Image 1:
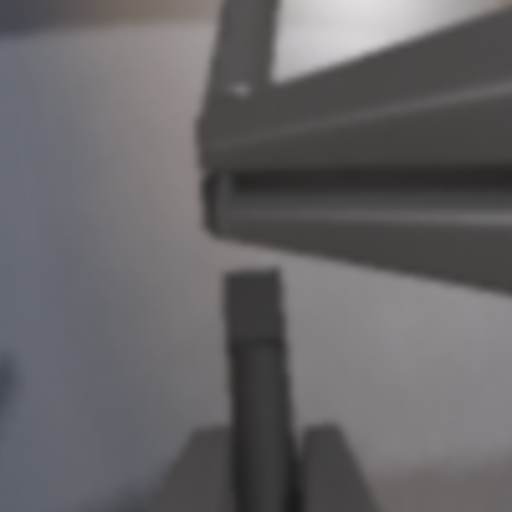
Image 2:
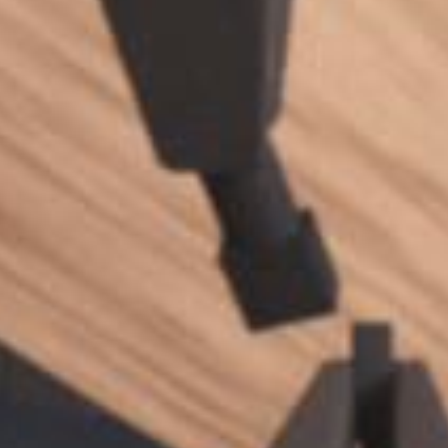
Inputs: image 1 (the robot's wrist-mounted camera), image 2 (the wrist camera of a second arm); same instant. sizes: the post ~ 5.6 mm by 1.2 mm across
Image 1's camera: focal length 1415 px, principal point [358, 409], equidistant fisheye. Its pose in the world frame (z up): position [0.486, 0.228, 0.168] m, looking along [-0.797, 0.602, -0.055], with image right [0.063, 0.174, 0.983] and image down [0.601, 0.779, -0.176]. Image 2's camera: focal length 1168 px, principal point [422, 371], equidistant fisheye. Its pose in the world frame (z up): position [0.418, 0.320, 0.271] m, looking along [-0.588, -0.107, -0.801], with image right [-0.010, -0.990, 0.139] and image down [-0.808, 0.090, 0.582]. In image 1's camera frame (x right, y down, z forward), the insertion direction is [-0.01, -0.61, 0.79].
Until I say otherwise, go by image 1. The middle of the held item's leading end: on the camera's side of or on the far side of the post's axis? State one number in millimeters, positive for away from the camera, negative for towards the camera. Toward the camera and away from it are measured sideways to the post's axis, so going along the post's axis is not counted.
+8

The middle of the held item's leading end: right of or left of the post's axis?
right

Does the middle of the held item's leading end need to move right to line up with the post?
no

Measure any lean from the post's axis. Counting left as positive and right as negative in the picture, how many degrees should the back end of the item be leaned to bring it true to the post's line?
7°

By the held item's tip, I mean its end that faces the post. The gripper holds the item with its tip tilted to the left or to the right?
The tip is tilted to the left.

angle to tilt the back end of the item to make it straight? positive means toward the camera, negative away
+14°

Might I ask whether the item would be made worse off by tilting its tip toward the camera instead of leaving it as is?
Yes
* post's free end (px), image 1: [221, 219]
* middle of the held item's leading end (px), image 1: [254, 300]
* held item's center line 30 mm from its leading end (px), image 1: [268, 501]
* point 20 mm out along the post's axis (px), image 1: [210, 309]
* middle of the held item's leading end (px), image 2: [295, 309]
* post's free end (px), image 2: [371, 323]
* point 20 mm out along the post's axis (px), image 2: [364, 180]
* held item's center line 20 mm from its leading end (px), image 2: [240, 172]
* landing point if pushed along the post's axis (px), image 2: [298, 338]
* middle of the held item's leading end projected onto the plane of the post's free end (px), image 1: [255, 281]
